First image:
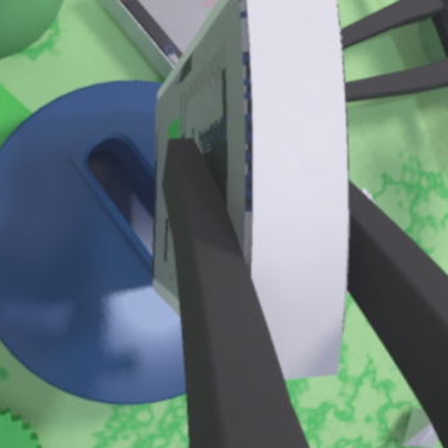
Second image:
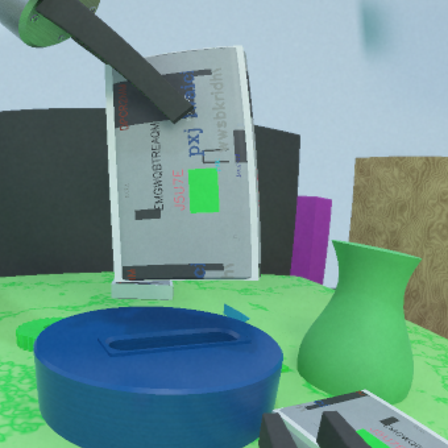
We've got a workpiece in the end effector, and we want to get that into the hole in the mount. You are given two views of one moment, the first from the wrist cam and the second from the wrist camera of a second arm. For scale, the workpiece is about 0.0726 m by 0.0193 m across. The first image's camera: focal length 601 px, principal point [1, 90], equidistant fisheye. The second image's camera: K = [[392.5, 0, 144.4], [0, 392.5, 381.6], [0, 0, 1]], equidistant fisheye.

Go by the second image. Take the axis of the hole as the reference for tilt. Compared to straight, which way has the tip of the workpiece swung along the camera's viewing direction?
Toward the camera
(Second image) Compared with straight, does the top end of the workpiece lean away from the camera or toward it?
away
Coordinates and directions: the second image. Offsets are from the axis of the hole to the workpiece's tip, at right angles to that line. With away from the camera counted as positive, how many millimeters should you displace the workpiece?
4.2 mm
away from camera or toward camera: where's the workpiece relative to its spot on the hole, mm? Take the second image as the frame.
toward camera, 4.2 mm
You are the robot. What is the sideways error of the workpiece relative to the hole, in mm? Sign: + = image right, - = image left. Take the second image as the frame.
+4.6 mm
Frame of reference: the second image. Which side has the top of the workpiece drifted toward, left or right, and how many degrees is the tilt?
Left, 5°
